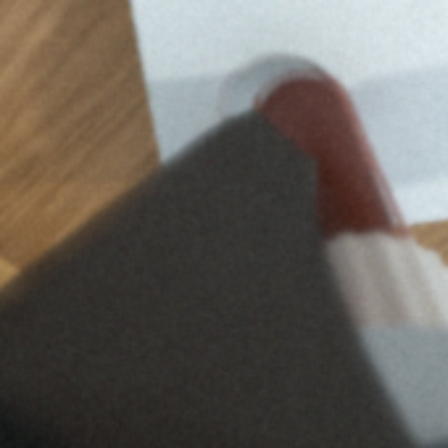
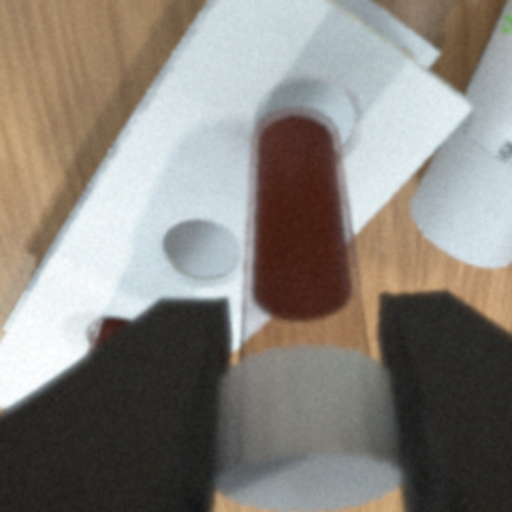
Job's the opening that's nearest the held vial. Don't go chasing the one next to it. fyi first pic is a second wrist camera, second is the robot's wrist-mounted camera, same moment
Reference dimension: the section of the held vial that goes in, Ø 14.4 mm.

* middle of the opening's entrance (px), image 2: (309, 125)
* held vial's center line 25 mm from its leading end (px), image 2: (300, 257)

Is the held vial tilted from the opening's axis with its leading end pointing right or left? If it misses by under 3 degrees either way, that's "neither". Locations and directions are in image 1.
left
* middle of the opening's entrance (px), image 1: (279, 109)
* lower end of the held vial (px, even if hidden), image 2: (295, 140)
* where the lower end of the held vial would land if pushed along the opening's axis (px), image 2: (295, 137)
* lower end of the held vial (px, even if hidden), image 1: (301, 113)
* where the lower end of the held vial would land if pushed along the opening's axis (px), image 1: (301, 110)

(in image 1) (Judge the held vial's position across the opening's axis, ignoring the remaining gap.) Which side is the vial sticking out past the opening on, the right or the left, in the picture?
right
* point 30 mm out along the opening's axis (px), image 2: (315, 244)

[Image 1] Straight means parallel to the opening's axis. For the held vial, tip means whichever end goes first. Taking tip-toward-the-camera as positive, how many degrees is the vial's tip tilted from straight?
-6 degrees

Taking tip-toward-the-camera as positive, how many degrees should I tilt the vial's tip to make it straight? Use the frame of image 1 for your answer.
6 degrees
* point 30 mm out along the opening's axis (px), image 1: (276, 247)
